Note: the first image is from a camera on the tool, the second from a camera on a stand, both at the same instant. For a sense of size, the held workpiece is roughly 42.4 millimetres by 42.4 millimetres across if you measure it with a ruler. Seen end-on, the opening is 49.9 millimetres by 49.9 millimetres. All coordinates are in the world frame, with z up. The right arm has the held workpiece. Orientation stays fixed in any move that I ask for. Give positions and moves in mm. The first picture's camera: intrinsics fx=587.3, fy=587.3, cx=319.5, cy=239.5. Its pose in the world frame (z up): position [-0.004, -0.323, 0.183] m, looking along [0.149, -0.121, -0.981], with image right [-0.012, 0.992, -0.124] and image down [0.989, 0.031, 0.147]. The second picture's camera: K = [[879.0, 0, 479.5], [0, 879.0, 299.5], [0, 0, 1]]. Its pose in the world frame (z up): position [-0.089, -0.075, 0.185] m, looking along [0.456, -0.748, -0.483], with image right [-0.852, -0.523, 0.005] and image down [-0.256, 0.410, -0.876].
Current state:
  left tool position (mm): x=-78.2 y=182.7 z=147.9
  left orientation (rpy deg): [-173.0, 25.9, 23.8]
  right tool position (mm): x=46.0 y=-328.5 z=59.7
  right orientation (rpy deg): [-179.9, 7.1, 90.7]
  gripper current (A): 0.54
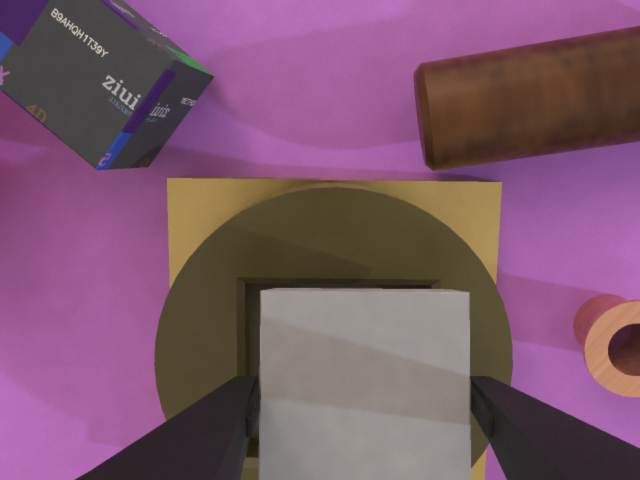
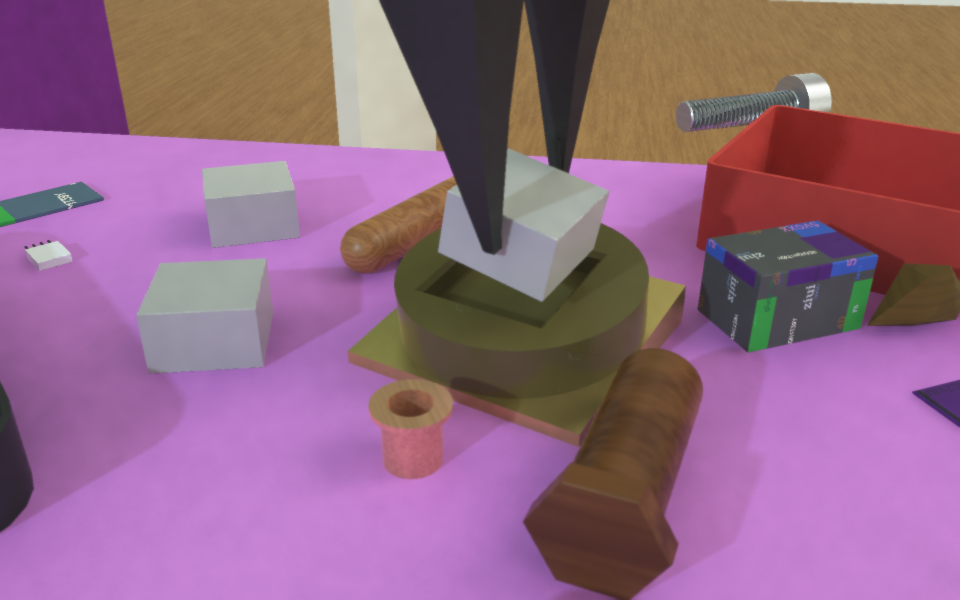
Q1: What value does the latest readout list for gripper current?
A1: 0.54 A
